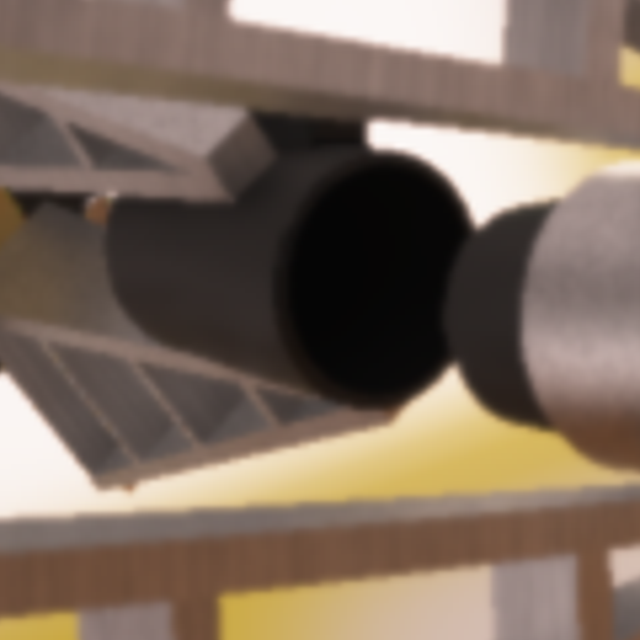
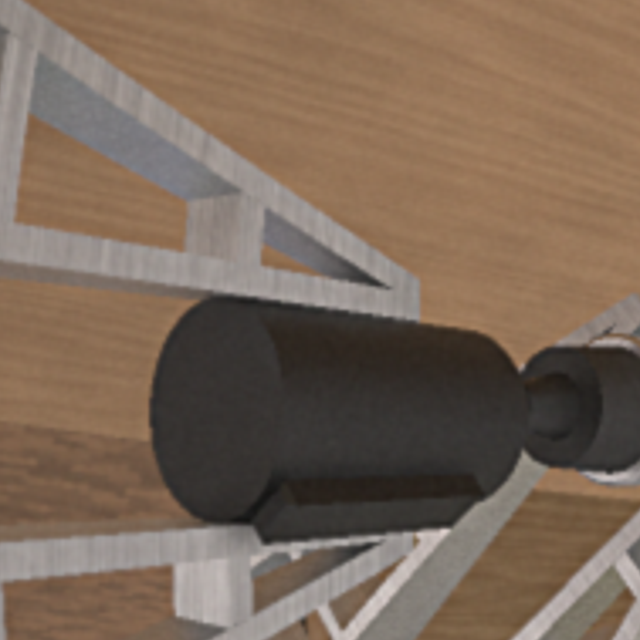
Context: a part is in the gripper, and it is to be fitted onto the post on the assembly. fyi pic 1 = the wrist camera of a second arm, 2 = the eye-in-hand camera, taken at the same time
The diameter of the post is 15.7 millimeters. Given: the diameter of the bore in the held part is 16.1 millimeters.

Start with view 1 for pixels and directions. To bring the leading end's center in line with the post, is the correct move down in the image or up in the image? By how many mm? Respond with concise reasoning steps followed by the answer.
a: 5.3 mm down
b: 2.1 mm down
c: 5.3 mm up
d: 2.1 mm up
Leading end at (383, 280), post at (468, 313)
Gap along the axis ≈ 9.7 mm
Pushed straight on, it lands at (464, 281)
Its miss has a component of 32.1 px up in the image
Scale that way ≈ 15.27 px/mm
Offset = 32.1 / 15.27 = 2.1 mm
Answer: b

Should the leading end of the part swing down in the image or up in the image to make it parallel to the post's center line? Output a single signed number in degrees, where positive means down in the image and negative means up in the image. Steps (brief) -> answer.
Leading end at (383, 280)
30 mm back along its center line: (211, 243)
If it were straight, that would be at (182, 279)
The difference has a component of 36.5 px up in the image
At about 12.53 px/mm, that's 36.5 / 12.53 = 2.9 mm
Its back end leans asin(2.9 / 30) = 6° that way, so its leading end points down in the image
Answer: -6

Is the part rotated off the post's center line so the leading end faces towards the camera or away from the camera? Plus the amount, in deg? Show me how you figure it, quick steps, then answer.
Leading end at (383, 280)
30 mm back along its center line: (211, 243)
If it were straight, that would be at (182, 279)
The difference has a component of 26.1 px away from the camera
At about 9.8 px/mm, that's 26.1 / 9.8 = 2.7 mm
Its back end leans asin(2.7 / 30) = 5° that way, so its leading end points towards the camera
Answer: Towards, 5 degrees

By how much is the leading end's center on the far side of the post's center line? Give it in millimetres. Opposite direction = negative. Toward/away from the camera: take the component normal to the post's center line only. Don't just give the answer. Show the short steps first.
View 1: leading end at (383, 280), post at (468, 313)
View 2: leading end at (459, 417), post at (516, 403)
Let g be the gap along the axis, d the offset away from view 1's camera, and s the offset downward in view 1
s ≈ -2.1 mm
In view 1 it looks 6.4 mm out along the axis: 0.62 g - 0.78 d - 0.01 s = 6.4
In view 2 it looks 1.8 mm across the axis (down is positive): -0.71 d - 0.7 s = 1.8
Solving: g = 9.7 mm, d = -0.5 mm
Answer: -0.5

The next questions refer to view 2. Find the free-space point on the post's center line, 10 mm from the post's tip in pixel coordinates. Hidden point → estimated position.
(449, 400)

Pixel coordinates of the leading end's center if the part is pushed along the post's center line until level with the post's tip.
(523, 420)

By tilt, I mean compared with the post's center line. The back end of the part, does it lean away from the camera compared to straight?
No

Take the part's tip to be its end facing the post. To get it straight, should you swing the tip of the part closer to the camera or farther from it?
closer
